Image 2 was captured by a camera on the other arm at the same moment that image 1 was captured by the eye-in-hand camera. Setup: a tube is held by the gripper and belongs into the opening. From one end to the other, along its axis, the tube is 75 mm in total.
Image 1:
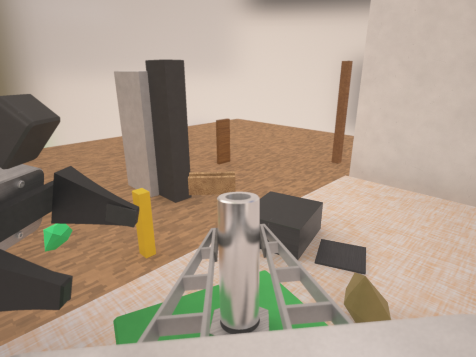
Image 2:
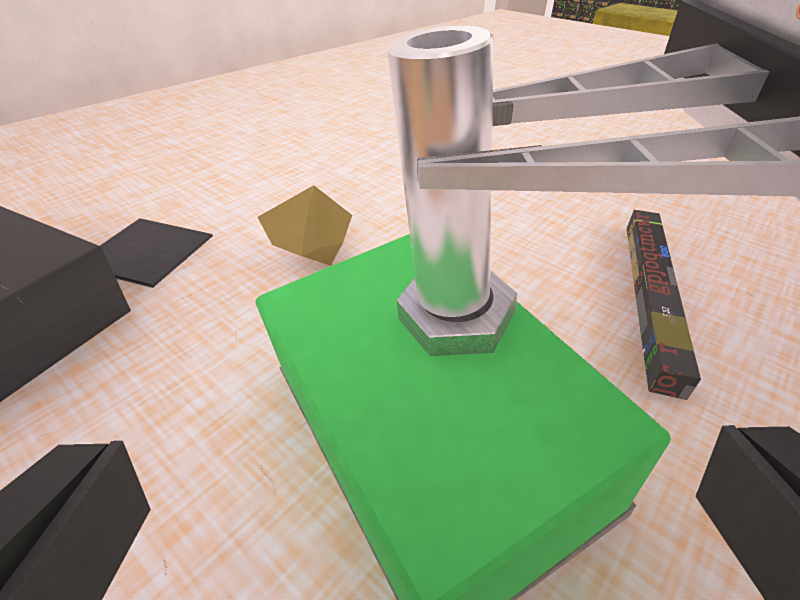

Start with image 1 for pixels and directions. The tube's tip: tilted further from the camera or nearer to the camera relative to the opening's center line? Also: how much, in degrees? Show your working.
Tip at [239, 316]
50 mm back along its center line: [238, 238]
If it were straight, that would be at [235, 239]
The difference has a component of 1.4 px further from the camera
At about 0.75 px/mm, that's 1.4 / 0.75 = 1.9 mm
Its back end leans asin(1.9 / 50) = 2° that way, so its tip points nearer to the camera
Answer: Nearer, 2 degrees
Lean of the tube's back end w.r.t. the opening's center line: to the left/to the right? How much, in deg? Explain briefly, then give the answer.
Tip at [239, 316]
50 mm back along its center line: [238, 238]
If it were straight, that would be at [235, 239]
The difference has a component of 3.6 px to the right
At about 1.75 px/mm, that's 3.6 / 1.75 = 2.1 mm
Its back end leans asin(2.1 / 50) = 2° that way, so its tip points to the left
Answer: Right, 2 degrees
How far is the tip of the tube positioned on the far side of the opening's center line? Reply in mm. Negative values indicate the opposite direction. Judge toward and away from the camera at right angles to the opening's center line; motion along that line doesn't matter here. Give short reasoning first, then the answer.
Image 1: tip at [239, 316], opening at [239, 320]
Image 2: tip at [453, 291], opening at [456, 295]
Let g be the gap along the axis, d the offset away from image 1's camera, and s the offset to the right in image 1
s ≈ 0.0 mm
In image 1 it looks 2.4 mm out along the axis: 0.78 g + 0.62 d = 2.4
In image 2 it looks -1.2 mm across the axis (right is positive): -0.98 d - 0.21 s = -1.2
Solving: g = 2.1 mm, d = 1.2 mm
Answer: 1.2
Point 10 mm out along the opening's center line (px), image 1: [239, 305]
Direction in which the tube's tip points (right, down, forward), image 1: [0.01, 0.98, 0.20]
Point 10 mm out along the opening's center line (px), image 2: [456, 272]
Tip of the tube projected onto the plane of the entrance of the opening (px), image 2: [453, 296]
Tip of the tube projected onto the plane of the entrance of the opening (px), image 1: [239, 319]
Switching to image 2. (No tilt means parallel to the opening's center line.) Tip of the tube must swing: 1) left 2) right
1
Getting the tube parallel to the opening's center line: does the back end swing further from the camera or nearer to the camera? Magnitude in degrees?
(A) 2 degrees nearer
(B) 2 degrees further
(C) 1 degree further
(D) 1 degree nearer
A
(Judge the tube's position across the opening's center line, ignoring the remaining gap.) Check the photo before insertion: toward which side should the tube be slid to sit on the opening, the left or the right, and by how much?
The right, 1.2 mm
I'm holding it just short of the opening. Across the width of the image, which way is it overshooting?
To the left.
